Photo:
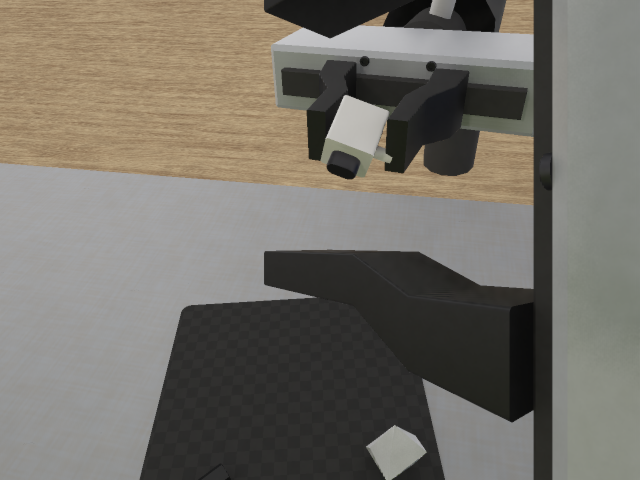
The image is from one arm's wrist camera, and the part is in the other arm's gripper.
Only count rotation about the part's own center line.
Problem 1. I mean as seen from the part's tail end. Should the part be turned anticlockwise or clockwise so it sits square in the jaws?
Clockwise
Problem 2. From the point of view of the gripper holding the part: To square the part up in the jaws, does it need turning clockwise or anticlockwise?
Clockwise
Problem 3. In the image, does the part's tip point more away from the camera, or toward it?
Toward
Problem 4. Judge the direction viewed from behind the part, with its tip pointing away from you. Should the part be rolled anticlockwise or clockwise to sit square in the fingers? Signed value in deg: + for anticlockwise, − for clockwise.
-19.4
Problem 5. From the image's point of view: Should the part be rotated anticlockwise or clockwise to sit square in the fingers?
Anticlockwise
